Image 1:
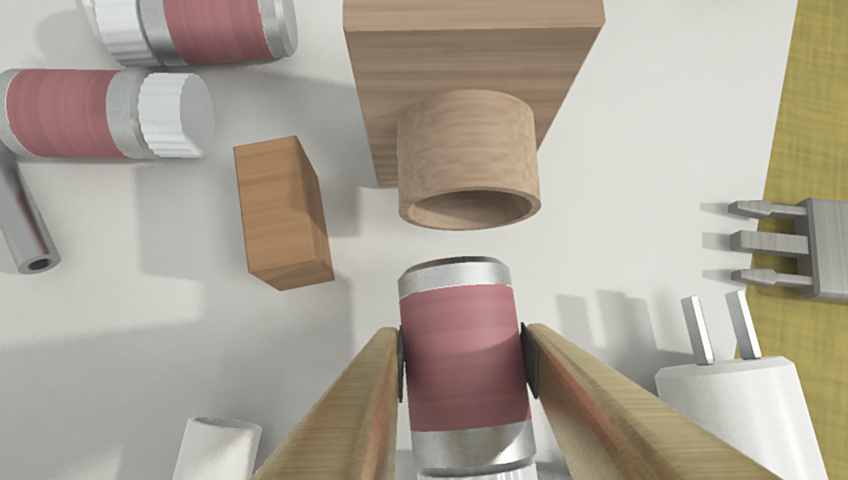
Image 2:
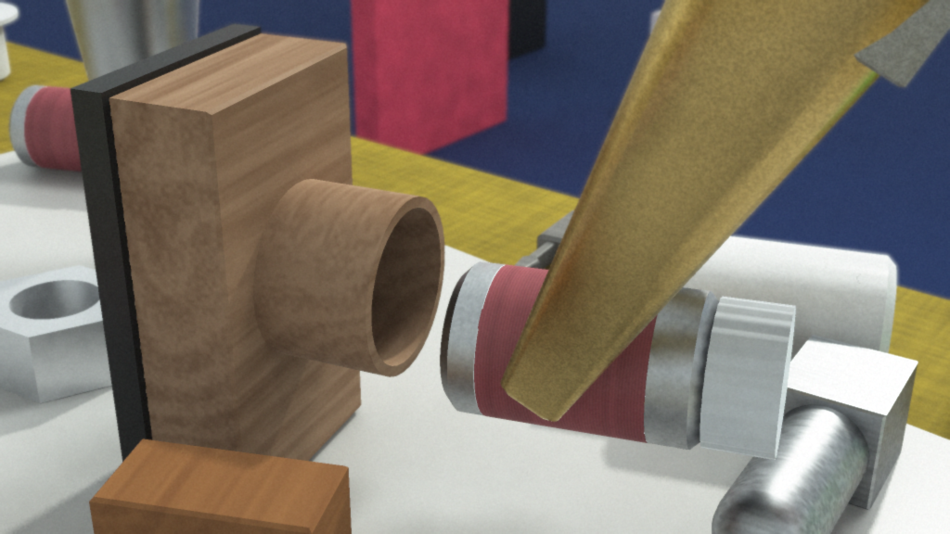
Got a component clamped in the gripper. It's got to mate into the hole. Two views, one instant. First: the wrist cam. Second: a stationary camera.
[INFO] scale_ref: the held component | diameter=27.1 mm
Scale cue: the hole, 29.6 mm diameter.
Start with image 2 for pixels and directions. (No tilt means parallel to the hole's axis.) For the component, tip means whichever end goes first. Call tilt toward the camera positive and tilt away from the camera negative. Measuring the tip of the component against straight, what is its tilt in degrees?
+3.2°

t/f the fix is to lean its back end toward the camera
true

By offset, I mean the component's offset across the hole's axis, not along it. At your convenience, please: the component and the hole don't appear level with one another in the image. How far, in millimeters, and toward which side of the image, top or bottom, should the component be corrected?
Toward the top, 6.7 mm

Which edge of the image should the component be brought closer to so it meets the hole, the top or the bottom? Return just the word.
top

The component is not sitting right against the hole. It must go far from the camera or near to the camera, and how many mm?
Far from the camera, by 1.1 mm.

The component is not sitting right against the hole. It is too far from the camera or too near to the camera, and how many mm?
Too near to the camera, by 1.1 mm.

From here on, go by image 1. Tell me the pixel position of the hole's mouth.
[469, 211]

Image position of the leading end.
[452, 268]

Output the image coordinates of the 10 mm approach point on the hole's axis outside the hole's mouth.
[471, 252]

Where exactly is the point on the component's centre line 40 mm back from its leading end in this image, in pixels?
[473, 444]

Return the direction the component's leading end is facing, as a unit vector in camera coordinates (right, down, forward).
[-0.10, -0.96, 0.27]

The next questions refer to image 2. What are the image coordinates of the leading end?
[461, 335]

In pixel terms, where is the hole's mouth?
[408, 287]

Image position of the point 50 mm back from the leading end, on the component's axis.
[744, 376]

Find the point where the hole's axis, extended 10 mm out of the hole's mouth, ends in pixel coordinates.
[458, 296]

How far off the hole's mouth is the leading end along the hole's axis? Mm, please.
12.5 mm

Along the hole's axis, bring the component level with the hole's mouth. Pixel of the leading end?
[398, 322]

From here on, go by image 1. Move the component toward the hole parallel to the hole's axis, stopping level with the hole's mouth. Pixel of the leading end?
[450, 218]

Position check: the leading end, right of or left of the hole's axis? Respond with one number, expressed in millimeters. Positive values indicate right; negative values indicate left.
-4.6
